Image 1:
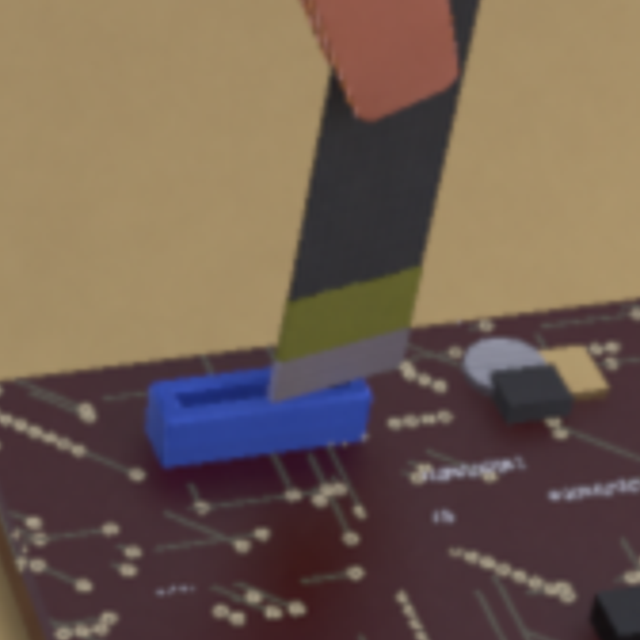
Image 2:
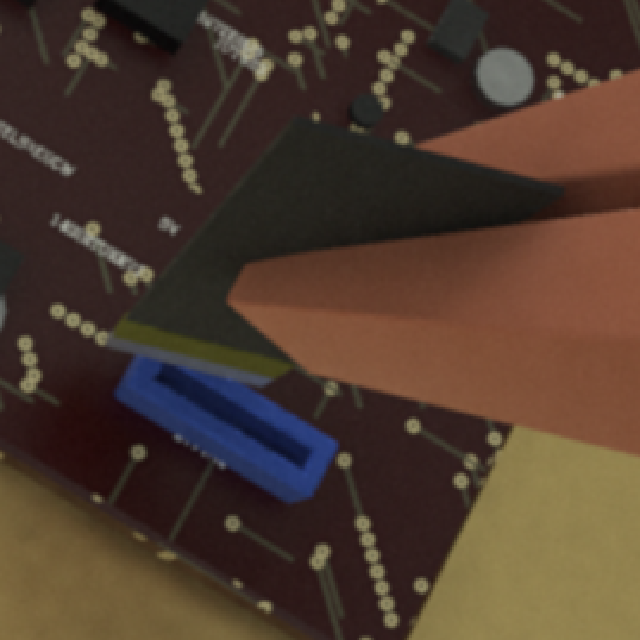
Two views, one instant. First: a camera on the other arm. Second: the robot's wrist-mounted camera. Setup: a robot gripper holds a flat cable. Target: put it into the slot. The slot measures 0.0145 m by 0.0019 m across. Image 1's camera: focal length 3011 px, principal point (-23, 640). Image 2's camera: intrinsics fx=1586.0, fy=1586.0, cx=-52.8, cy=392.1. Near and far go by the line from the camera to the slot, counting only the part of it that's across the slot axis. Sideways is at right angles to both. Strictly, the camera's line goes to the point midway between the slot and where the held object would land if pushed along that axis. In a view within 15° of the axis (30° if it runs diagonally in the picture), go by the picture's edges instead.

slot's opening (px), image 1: (261, 387)
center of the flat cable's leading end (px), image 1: (335, 381)
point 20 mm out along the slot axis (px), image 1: (288, 192)
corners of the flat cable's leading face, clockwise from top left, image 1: (267, 398), (396, 360), (402, 366), (272, 403)
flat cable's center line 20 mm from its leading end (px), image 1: (377, 176)
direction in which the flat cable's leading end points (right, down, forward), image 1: [-0.09, 0.76, 0.64]
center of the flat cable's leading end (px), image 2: (184, 362)
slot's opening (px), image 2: (235, 414)
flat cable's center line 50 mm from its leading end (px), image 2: (385, 192)
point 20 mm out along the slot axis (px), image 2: (327, 368)
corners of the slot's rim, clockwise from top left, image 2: (166, 359), (314, 450), (304, 469), (155, 378)
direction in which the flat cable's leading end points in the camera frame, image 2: [-0.06, 0.16, 0.99]
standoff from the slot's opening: 1 mm
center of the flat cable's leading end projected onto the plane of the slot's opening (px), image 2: (181, 363)
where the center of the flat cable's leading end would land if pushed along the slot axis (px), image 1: (334, 388)

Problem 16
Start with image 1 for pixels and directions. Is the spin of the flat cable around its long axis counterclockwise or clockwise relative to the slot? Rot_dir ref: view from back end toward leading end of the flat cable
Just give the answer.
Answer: counterclockwise

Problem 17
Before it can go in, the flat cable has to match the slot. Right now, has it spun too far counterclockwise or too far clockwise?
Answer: counterclockwise

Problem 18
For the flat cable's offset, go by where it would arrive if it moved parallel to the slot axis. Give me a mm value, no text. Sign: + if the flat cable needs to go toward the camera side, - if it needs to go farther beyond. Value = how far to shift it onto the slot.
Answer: 1

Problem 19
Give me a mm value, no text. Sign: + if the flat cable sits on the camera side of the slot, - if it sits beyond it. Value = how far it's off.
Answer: -1

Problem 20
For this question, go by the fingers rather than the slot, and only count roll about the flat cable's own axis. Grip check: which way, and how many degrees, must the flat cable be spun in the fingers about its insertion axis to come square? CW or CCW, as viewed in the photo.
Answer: CW 16°

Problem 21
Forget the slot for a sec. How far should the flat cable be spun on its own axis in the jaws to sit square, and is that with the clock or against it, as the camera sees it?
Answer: 16 degrees with the clock

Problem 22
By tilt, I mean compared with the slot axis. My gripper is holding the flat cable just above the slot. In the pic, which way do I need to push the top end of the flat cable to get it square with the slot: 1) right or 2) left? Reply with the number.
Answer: 2

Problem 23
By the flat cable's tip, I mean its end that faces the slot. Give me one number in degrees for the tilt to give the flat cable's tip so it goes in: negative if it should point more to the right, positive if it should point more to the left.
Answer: -2°

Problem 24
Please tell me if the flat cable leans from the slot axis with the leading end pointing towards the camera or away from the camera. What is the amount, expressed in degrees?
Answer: towards, 5°

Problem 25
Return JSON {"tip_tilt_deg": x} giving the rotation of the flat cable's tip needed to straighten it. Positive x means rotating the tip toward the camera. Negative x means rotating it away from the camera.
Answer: {"tip_tilt_deg": -5}
